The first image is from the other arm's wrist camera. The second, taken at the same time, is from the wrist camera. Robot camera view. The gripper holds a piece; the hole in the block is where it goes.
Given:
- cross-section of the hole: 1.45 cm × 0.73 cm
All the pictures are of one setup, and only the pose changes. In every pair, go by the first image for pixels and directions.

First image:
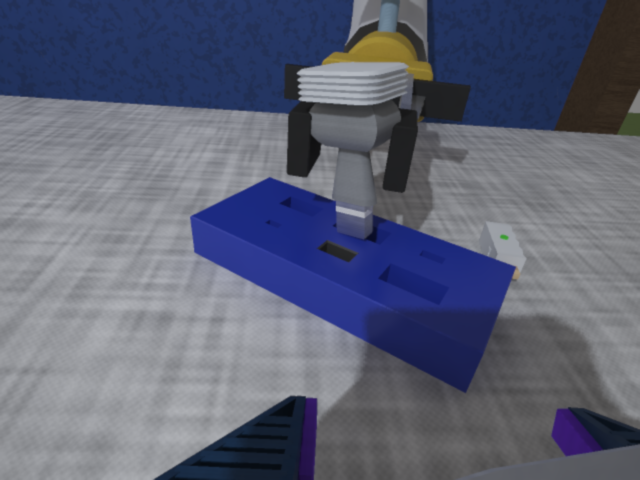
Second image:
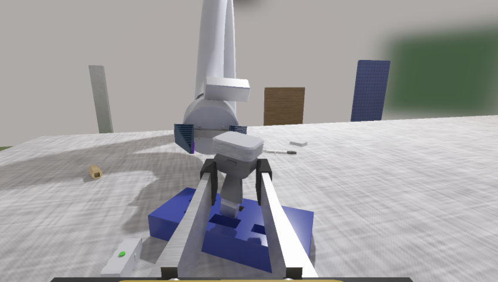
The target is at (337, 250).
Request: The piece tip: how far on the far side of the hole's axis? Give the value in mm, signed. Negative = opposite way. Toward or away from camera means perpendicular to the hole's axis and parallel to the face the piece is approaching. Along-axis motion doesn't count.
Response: 13.6
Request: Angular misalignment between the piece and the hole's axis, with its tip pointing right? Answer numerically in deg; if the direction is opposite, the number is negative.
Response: 8
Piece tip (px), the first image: (354, 232)
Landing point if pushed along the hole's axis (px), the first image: (353, 235)
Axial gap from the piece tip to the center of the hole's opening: 1.6 mm

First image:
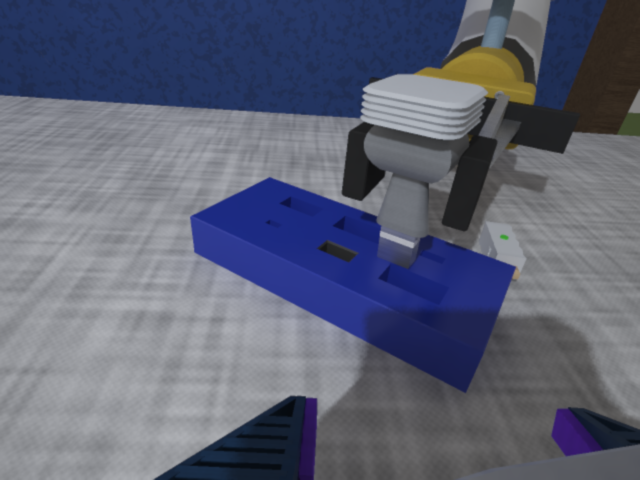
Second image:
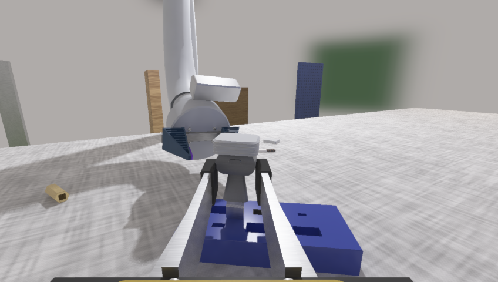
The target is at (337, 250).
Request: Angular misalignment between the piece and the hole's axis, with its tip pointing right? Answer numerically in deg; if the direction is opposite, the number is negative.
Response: 2
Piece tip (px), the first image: (395, 259)
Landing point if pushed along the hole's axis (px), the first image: (395, 259)
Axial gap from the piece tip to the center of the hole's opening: 0.4 mm

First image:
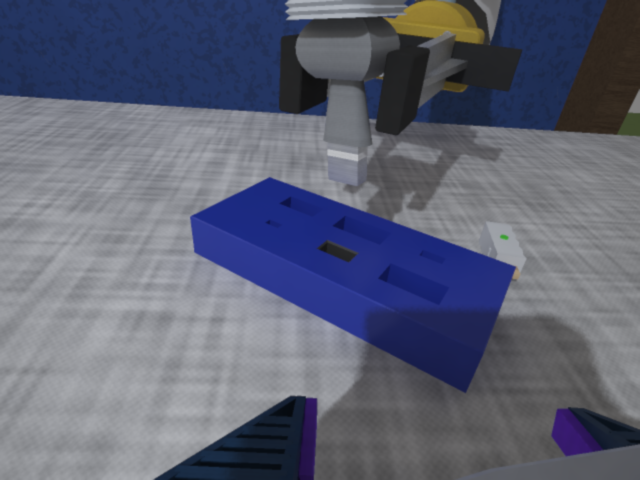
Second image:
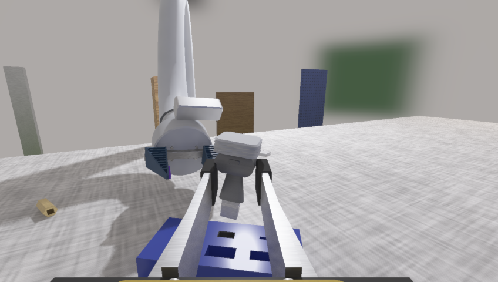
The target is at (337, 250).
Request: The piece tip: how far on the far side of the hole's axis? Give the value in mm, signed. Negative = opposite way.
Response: 12.4
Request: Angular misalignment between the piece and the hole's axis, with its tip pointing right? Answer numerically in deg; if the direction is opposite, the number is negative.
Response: 7
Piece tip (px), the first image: (347, 180)
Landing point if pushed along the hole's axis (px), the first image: (340, 235)
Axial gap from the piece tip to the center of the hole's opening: 26.9 mm
